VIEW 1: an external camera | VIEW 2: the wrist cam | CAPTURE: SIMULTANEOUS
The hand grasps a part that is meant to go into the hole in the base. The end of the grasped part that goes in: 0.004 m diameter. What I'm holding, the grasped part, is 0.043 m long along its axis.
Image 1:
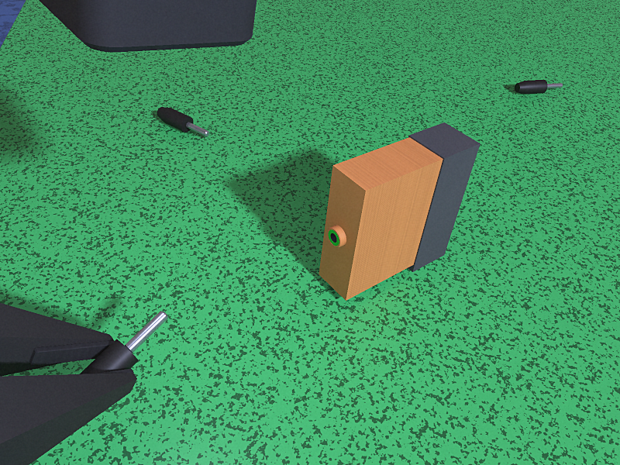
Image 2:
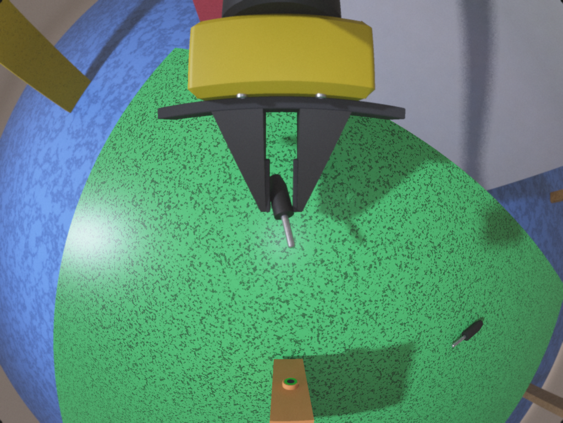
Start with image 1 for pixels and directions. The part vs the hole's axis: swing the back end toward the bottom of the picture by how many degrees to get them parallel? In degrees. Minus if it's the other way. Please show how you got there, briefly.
Tip at [165, 313]
20 mm back along its center line: [123, 354]
If it were straight, that would be at [112, 337]
The difference has a component of 19.7 px toward the bottom of the picture
At about 2.85 px/mm, that's 19.7 / 2.85 = 6.9 mm
Its back end leans asin(6.9 / 20) = 20° that way, so its tip points toward the top of the picture
So: -20
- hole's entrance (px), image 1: [333, 237]
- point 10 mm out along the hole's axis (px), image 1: [315, 245]
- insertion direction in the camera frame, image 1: [0.79, -0.34, 0.50]
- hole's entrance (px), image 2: [290, 381]
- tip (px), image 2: [292, 247]
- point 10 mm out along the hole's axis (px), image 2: [290, 368]
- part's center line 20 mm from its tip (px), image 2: [283, 212]
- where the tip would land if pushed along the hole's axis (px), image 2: [290, 381]
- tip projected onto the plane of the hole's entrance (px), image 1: [333, 237]
